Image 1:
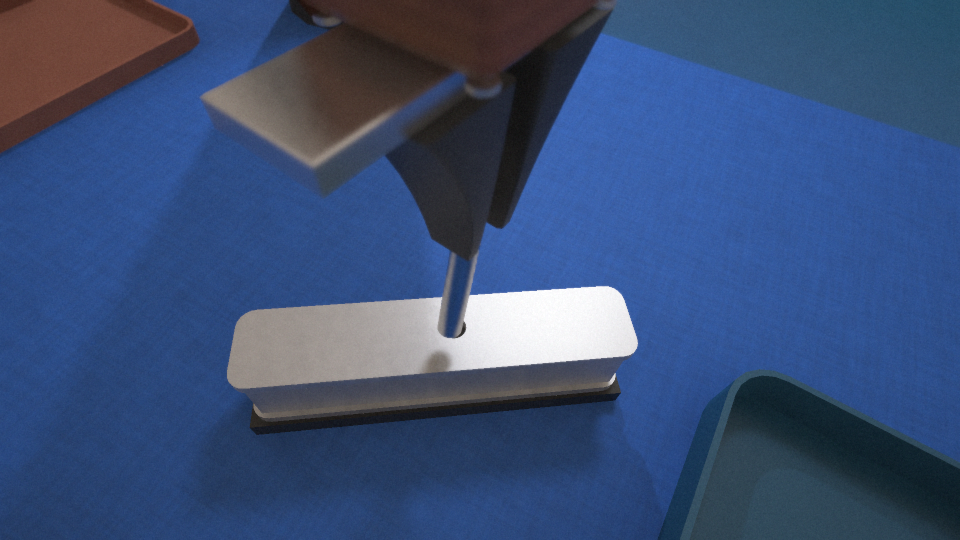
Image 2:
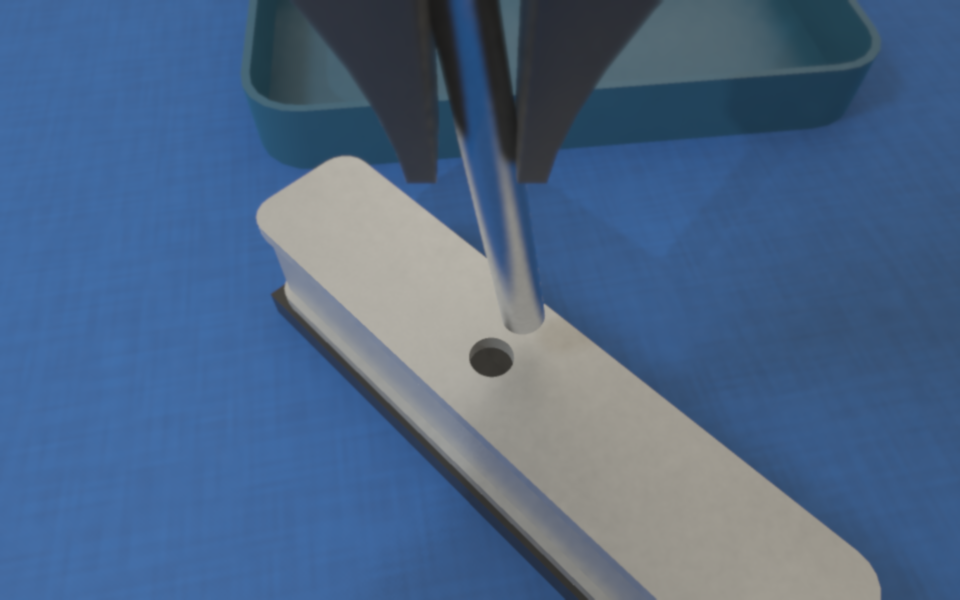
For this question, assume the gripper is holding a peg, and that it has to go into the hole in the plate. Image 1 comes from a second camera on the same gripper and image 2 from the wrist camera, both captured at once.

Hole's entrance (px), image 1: (453, 327)
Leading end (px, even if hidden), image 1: (449, 329)
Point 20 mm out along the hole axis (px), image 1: (454, 295)
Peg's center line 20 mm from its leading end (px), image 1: (457, 289)
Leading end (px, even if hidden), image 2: (523, 318)
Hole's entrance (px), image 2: (491, 357)
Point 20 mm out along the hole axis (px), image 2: (493, 296)
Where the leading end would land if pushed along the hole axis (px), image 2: (521, 344)
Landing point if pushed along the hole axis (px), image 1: (449, 343)
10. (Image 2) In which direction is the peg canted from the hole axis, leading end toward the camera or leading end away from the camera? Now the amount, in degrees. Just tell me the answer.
1° away
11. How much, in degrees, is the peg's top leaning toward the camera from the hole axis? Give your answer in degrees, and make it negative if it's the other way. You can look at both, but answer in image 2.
+1
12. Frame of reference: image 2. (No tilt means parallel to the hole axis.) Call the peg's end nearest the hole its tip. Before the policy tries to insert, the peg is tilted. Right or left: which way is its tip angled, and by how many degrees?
Right, 9 degrees
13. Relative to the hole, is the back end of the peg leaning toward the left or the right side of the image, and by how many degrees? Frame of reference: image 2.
Toward the left side, 9 degrees
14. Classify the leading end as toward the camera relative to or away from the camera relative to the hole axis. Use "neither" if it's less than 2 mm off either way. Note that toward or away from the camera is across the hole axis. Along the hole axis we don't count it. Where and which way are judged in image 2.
Away
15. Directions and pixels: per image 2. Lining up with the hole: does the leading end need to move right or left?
Left
